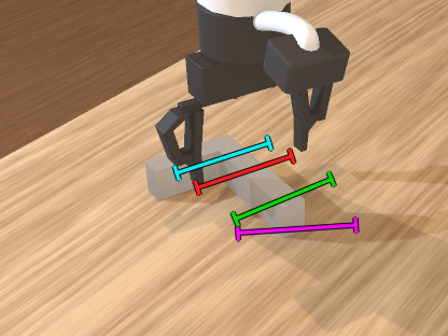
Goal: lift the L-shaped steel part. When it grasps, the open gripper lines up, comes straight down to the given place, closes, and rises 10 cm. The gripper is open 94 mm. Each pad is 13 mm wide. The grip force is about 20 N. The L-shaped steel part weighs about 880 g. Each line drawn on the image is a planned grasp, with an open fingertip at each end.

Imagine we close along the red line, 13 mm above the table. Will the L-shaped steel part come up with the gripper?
Yes
